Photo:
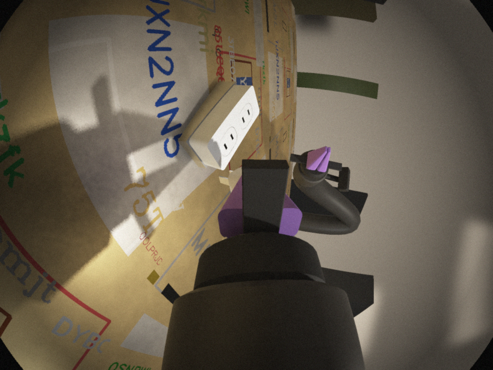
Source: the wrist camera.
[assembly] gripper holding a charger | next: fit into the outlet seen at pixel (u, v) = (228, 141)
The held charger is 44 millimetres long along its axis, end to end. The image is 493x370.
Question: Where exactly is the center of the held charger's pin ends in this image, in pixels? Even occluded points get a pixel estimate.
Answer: (225, 176)

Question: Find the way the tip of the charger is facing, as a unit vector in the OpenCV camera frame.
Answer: [-0.73, -0.21, 0.65]

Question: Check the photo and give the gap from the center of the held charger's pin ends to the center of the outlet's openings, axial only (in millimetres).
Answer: 10.3

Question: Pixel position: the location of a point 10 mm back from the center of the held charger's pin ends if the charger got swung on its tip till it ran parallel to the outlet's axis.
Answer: (234, 179)

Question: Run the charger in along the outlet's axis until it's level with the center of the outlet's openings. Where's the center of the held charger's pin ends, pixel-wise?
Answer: (216, 173)

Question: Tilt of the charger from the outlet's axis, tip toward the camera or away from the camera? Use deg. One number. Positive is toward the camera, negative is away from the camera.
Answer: -17

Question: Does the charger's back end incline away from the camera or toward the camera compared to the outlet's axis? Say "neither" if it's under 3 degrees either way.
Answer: Toward

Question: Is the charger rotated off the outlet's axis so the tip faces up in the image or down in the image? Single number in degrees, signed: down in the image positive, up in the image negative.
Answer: 4

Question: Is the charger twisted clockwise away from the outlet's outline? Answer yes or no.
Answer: Yes

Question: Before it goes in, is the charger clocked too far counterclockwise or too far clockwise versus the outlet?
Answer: clockwise

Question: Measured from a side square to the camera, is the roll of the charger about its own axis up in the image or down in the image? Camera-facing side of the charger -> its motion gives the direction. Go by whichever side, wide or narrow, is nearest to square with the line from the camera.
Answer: Down

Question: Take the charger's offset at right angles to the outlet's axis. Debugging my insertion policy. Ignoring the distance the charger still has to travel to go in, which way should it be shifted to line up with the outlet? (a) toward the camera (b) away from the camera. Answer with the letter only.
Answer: b

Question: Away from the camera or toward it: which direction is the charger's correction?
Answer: Away from the camera.

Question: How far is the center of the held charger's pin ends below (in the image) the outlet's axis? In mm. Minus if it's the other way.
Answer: 32.4

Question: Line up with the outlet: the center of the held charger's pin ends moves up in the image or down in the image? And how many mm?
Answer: 32.4 mm up

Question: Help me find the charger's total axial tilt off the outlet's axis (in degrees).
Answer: 17
